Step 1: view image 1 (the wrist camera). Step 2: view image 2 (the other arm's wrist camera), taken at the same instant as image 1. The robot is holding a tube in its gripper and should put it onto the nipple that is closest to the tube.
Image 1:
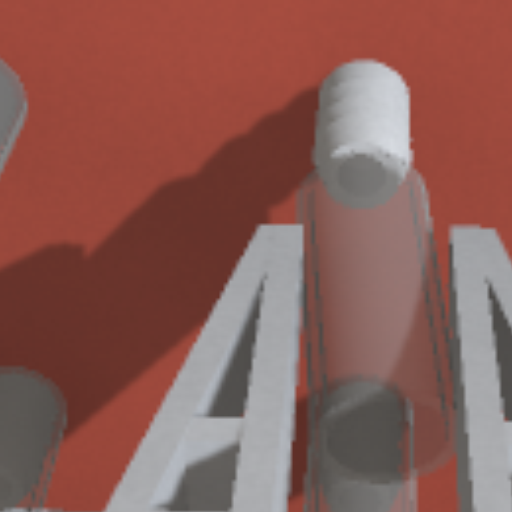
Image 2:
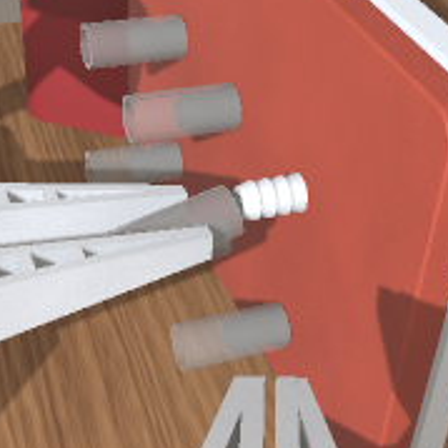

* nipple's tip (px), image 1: [361, 176]
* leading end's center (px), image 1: [361, 198]
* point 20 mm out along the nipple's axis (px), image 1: [357, 307]
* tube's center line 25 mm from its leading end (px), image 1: [386, 420]
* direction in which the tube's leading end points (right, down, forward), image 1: [-0.08, -0.65, 0.76]
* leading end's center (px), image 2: [232, 209]
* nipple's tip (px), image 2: [238, 202]
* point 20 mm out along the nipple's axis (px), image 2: [149, 217]
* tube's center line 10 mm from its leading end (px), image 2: [190, 226]
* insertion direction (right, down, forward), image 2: [0.92, -0.20, 0.34]
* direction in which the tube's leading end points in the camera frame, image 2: [0.88, -0.40, 0.27]
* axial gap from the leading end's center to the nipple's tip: 1 mm
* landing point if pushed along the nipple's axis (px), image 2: [238, 208]
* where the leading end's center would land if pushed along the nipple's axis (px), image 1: [361, 190]

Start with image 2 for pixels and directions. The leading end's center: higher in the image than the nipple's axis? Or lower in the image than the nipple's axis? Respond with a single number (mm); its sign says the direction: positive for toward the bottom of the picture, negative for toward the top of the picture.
+1

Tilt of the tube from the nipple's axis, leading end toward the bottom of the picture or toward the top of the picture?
up

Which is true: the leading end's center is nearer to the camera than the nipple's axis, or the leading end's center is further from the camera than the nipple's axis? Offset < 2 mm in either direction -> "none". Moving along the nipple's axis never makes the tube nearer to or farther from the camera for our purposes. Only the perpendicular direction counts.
none

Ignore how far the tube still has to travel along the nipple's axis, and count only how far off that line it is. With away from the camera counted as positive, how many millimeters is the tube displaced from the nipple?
1 mm

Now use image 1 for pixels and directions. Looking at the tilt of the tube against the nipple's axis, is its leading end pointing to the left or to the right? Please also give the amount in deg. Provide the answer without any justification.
left, 5°
